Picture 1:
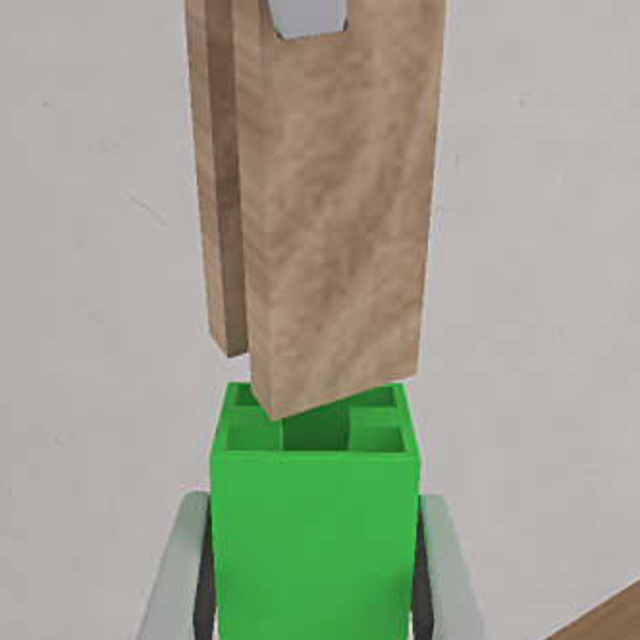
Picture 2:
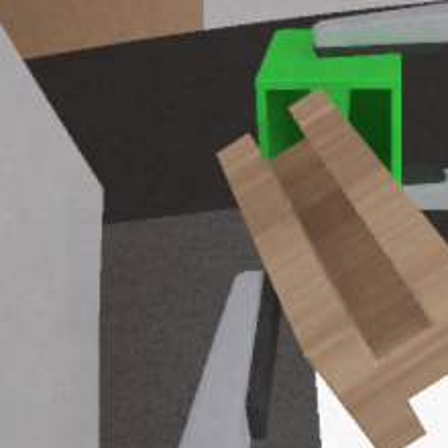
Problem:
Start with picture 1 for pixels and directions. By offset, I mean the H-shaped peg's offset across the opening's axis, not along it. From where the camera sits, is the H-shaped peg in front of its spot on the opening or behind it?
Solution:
behind
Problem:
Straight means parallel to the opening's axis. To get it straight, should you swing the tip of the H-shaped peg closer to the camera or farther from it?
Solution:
closer
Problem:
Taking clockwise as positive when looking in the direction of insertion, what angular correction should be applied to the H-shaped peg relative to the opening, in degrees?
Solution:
27°
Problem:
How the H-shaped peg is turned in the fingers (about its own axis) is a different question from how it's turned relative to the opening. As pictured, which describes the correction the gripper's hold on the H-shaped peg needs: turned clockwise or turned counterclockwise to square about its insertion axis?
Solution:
It needs to be turned clockwise.
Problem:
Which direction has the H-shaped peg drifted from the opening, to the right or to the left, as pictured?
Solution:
It has drifted to the left.
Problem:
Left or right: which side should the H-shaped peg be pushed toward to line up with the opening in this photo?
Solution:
right
